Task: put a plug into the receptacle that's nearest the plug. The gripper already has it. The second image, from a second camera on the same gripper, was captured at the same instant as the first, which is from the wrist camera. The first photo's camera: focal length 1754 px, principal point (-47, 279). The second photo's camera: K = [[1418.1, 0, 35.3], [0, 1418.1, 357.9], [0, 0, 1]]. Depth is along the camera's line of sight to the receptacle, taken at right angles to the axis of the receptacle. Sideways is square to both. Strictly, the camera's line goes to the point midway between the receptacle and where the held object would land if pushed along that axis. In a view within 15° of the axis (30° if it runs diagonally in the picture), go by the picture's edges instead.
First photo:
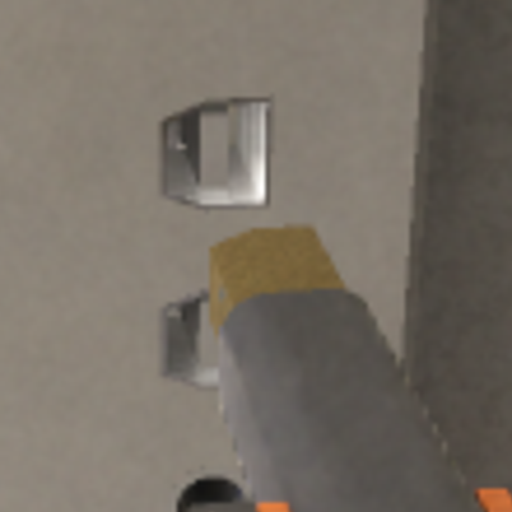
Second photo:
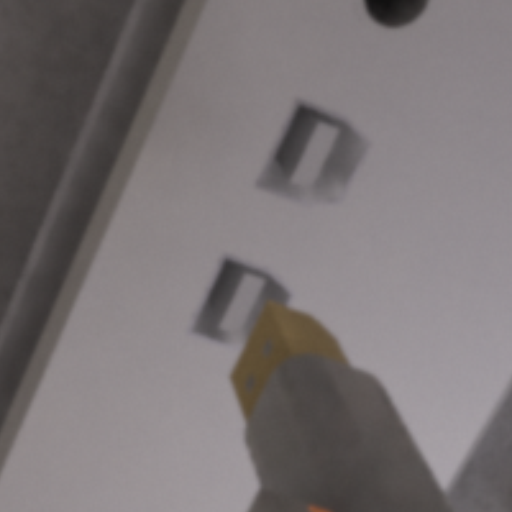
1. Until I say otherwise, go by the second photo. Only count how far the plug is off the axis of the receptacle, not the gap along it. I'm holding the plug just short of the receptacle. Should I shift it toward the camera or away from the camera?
I should shift it away from the camera.

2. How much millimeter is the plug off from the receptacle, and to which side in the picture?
1.9 mm to the right
